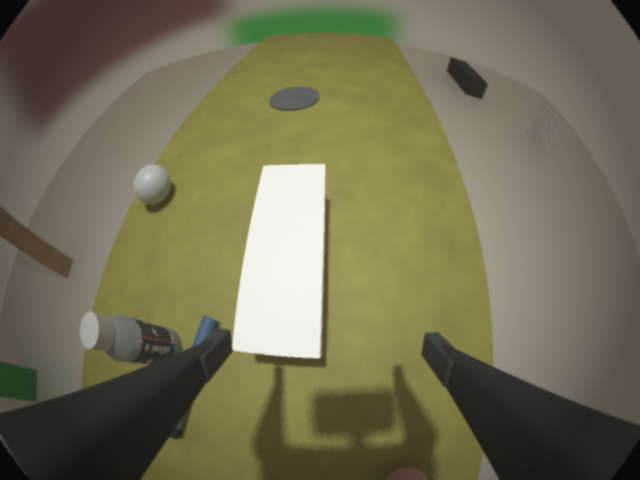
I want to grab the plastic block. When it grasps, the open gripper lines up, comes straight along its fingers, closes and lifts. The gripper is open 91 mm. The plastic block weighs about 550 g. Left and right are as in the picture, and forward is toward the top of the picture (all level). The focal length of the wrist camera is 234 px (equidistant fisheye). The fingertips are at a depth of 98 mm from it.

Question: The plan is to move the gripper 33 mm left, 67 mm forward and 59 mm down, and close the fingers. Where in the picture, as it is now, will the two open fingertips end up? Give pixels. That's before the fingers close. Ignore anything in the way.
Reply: (231, 260) and (342, 263)

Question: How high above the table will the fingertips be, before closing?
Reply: 52 mm

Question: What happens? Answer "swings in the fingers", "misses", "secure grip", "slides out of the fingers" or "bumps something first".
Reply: secure grip
